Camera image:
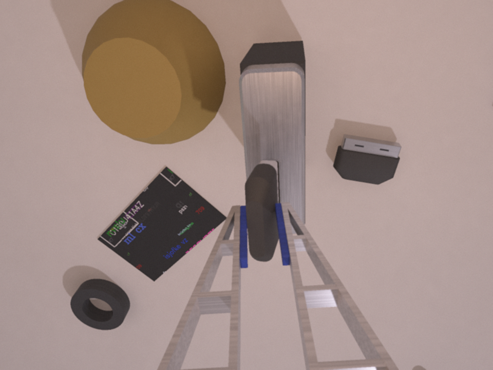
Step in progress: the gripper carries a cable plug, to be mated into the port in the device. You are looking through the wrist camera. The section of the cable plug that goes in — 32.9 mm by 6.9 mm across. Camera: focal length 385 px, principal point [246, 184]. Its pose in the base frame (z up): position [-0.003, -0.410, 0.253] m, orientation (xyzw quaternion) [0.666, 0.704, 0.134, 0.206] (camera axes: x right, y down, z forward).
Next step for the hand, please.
Swing the cable plug's rear end 8° right, pivoting on its leading end. Shift the cable plug 4.5 mm to the far side. Then guide it straight in.
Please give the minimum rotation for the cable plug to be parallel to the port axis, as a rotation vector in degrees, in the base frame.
[-8, 1, 0]
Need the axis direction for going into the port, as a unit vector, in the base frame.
[0.00, 0.00, -1.00]
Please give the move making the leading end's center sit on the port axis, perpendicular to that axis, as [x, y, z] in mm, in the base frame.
[4.5, 0.3, 0.0]
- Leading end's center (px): [270, 196]
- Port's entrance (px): [271, 194]
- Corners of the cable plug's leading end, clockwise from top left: [260, 159], [277, 160], [279, 231], [264, 229]
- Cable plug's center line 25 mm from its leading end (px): [256, 228]
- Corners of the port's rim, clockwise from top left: [261, 160], [278, 160], [280, 226], [265, 226]
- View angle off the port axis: 29°
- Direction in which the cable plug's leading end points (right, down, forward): [0.26, -0.43, 0.86]
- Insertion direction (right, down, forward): [0.11, -0.46, 0.88]
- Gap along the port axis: 9.8 mm
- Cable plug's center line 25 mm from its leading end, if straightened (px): [266, 230]
